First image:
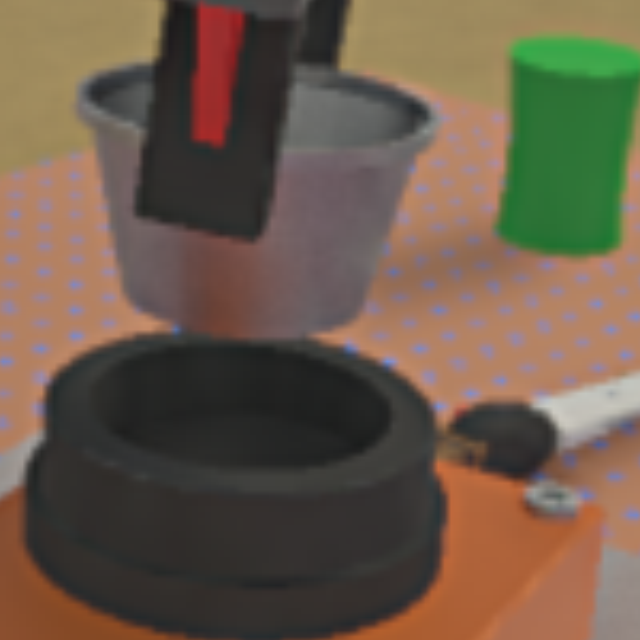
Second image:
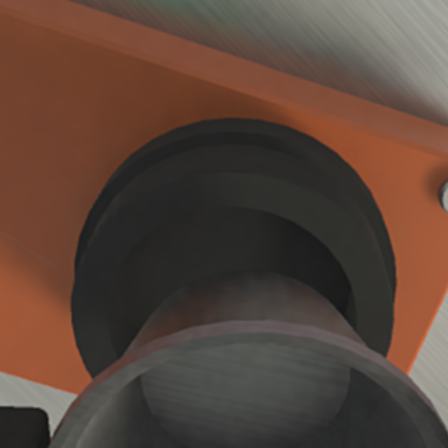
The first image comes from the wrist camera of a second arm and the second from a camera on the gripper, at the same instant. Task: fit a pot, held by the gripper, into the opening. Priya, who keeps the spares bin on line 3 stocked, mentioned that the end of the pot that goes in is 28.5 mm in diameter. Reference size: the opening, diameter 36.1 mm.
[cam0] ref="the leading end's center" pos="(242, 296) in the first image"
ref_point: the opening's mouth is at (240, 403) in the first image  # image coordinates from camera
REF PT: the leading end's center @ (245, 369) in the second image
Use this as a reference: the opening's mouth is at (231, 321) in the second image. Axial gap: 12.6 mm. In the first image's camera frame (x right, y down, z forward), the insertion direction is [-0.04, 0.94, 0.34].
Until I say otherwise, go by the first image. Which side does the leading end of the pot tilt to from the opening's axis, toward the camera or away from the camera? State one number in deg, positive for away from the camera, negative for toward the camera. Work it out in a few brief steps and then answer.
If it were straight, the pot would be seen about 68° from end-on
It's seen about 71° from end-on
Its rear end leans 71 - 68 = 3° away from the camera, so its leading end points toward the camera
Final answer: -3
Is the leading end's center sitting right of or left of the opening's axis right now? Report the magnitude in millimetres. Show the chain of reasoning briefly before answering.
Leading end at (242, 296), opening at (240, 403)
Gap along the axis ≈ 12.6 mm
Pushed straight in, it lands at (235, 394)
Its miss has a component of 5.4 px left
Scale that way ≈ 8.43 px/mm
Offset = 5.4 / 8.43 = 0.6 mm
Final answer: left, 0.6 mm
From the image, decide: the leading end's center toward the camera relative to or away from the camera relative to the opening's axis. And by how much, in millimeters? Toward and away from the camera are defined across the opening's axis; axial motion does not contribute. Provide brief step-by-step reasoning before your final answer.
The first image: leading end at (242, 296), opening at (240, 403)
The second image: leading end at (245, 369), opening at (231, 321)
Let g be the gap along the axis, d the offset away from the first image's camera, and s the offset to the right in the first image
s ≈ -0.6 mm
In the first image it looks 12.5 mm out along the axis: 0.91 g + 0.42 d = 12.5
In the second image it looks 2.3 mm across the axis (right is positive): 0.98 d + 0.21 s = 2.3
Solving: g = 12.6 mm, d = 2.5 mm
Final answer: away, 2.5 mm
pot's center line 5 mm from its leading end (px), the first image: (245, 255)
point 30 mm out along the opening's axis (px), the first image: (256, 164)
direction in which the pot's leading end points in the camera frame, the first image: [-0.05, 0.95, 0.29]
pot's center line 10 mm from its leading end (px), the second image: (247, 423)
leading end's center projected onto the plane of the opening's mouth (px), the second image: (247, 316)
